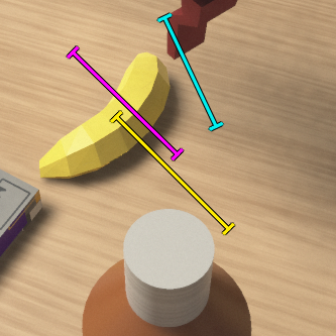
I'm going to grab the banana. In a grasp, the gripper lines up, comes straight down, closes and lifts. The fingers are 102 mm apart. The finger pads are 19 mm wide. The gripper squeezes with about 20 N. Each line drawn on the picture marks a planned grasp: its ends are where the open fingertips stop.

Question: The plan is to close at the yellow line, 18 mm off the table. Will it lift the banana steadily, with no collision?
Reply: No
